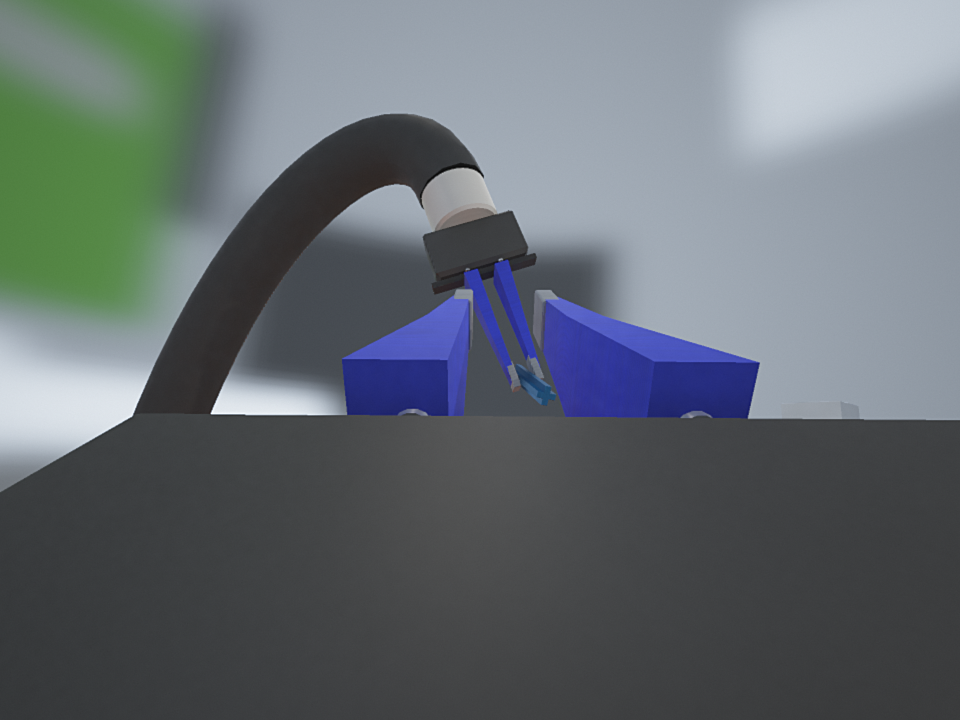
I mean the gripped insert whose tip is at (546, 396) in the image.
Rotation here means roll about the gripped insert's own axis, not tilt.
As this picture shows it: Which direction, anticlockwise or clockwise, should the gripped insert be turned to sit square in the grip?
Anticlockwise

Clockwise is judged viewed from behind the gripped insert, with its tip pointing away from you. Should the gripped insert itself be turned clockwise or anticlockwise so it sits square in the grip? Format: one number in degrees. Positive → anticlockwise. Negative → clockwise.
-29

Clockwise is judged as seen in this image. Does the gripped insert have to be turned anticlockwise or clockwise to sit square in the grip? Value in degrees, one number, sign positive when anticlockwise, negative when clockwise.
+29
